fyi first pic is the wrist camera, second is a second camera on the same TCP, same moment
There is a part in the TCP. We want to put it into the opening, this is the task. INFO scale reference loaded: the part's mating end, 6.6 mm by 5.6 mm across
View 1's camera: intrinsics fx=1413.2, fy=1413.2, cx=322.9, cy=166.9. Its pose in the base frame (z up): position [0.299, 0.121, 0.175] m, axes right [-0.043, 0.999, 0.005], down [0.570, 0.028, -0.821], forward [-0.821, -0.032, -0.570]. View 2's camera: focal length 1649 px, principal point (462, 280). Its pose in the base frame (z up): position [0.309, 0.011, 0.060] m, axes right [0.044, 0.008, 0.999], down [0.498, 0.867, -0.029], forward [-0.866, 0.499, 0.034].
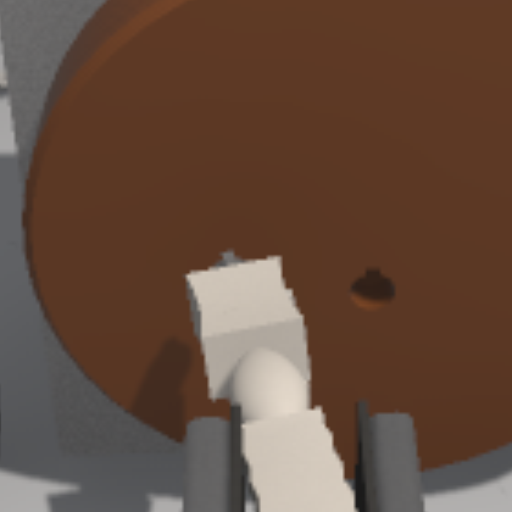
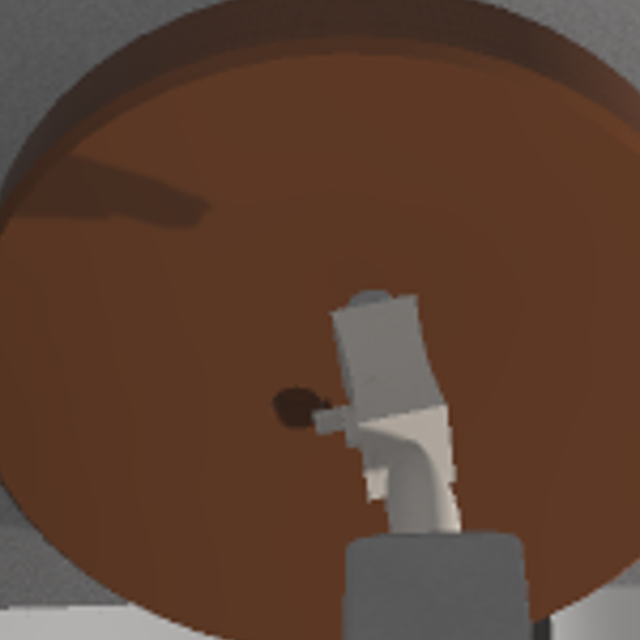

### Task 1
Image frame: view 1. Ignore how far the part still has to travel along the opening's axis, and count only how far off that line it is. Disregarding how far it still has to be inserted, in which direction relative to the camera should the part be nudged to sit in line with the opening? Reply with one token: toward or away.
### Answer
away
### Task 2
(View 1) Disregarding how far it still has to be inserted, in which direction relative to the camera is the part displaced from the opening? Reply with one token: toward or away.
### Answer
toward
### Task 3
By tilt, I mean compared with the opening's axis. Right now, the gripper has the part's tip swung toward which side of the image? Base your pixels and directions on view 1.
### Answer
Left
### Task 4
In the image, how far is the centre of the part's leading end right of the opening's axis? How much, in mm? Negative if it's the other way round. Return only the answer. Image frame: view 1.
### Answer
-19
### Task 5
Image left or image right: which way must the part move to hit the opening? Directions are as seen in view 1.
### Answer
Image right
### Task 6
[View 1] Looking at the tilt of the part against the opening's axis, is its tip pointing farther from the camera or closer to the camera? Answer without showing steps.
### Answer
farther
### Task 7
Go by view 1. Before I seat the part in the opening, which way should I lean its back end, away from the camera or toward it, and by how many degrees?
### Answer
Away from the camera, by 10 degrees.
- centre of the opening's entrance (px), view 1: (372, 291)
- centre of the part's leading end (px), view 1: (230, 275)
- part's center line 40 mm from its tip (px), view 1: (286, 452)
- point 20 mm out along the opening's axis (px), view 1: (383, 390)
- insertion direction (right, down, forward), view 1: [-0.04, -0.57, 0.82]
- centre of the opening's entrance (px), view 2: (297, 408)
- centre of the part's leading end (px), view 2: (370, 307)
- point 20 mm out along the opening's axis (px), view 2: (290, 524)
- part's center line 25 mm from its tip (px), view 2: (414, 483)
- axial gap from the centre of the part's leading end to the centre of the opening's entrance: 7 mm
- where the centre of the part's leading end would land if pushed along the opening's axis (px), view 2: (370, 270)
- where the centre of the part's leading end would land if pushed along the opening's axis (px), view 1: (231, 242)
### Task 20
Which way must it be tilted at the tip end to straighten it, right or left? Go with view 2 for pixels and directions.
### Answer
right
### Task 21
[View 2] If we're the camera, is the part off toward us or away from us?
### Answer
toward us
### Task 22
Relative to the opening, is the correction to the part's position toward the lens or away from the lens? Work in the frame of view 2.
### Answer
Away from the lens
